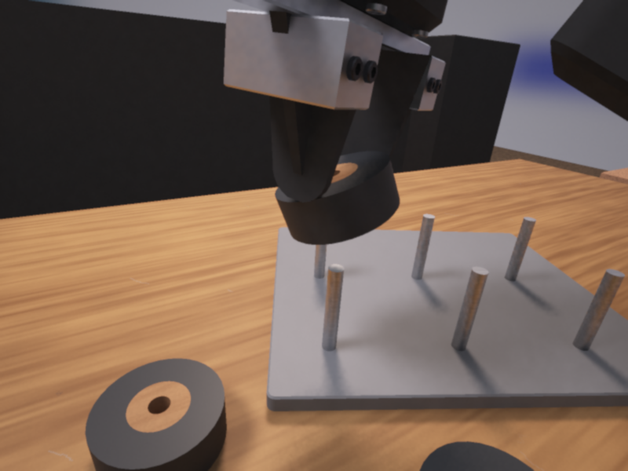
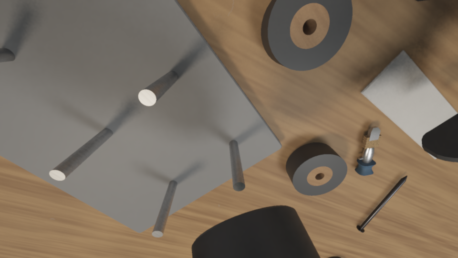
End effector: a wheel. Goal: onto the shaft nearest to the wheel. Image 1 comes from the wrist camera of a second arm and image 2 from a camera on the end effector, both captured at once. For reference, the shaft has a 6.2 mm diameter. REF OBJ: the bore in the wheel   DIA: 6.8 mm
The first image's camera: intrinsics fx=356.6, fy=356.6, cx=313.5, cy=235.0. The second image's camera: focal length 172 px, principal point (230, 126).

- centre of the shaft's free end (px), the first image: (336, 268)
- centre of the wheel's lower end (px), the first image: (343, 215)
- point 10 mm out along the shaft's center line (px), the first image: (338, 245)
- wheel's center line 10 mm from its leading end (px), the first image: (335, 190)
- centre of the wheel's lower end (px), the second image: (245, 229)
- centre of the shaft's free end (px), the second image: (239, 186)
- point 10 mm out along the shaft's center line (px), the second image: (241, 204)
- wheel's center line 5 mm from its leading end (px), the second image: (249, 244)
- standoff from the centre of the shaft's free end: 22.2 mm
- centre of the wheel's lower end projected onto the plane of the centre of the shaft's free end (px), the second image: (239, 185)
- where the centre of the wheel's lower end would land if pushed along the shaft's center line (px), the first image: (338, 269)
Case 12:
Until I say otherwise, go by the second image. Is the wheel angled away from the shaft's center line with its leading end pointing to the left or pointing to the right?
left
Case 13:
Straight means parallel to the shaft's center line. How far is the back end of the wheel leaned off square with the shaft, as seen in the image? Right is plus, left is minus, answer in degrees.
11°
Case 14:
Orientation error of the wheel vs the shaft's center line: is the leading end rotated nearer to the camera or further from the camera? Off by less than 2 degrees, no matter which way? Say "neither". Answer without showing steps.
nearer
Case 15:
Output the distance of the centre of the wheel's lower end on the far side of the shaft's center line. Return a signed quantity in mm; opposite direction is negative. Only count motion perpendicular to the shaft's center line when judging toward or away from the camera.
-1.2
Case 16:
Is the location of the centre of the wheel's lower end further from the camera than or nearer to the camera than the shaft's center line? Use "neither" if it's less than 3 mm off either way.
neither
